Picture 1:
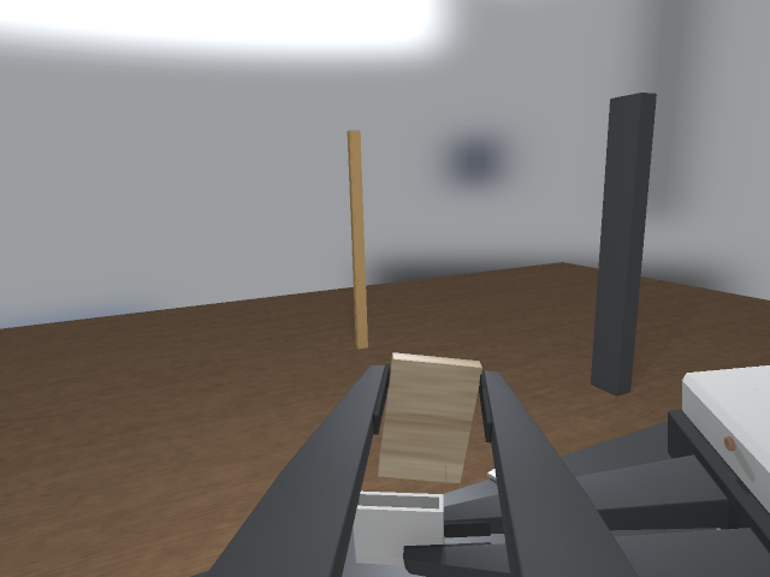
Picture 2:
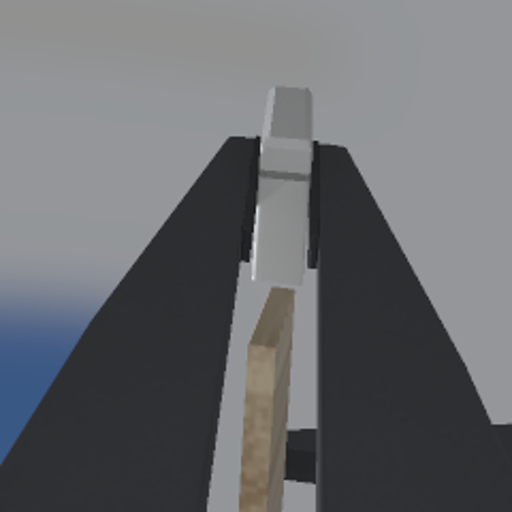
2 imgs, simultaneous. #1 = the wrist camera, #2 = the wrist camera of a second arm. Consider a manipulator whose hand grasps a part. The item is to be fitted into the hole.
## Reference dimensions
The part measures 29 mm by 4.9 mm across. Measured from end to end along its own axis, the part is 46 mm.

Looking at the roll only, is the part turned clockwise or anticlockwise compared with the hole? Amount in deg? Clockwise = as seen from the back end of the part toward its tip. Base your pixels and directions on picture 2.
anticlockwise, 6°

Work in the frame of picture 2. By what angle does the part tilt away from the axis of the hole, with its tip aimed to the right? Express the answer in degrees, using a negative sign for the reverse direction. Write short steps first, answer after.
Tip at (273, 314)
30 mm back along its center line: (264, 469)
If it were straight, that would be at (263, 453)
The difference has a component of 1.8 px to the right
At about 5.23 px/mm, that's 1.8 / 5.23 = 0.3 mm
Its back end leans asin(0.3 / 30) = 1° that way, so its tip points to the left
Final answer: -1

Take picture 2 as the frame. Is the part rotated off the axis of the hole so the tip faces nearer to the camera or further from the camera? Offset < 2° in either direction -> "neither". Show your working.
Tip at (273, 314)
30 mm back along its center line: (264, 469)
If it were straight, that would be at (263, 453)
The difference has a component of 17.5 px nearer to the camera
At about 3.68 px/mm, that's 17.5 / 3.68 = 4.8 mm
Its back end leans asin(4.8 / 30) = 9° that way, so its tip points further from the camera
Final answer: further

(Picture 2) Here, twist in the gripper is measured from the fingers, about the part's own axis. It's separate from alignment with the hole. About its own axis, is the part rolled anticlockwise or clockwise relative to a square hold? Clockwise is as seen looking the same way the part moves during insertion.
anticlockwise

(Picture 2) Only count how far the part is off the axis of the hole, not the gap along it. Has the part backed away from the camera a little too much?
No
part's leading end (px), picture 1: (418, 475)
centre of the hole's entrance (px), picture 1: (397, 501)
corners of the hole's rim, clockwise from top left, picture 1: (358, 494), (439, 497), (439, 508), (355, 505)
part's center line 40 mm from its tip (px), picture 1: (434, 376)
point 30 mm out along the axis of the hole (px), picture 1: (394, 430)
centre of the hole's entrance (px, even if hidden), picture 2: (280, 240)
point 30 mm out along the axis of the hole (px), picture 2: (270, 377)
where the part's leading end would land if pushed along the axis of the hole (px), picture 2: (277, 259)
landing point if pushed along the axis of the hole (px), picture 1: (419, 501)

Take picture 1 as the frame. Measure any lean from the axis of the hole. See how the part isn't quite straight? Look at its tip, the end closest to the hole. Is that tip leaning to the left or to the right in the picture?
Left

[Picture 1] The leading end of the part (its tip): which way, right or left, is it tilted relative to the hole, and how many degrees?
Left, 9°
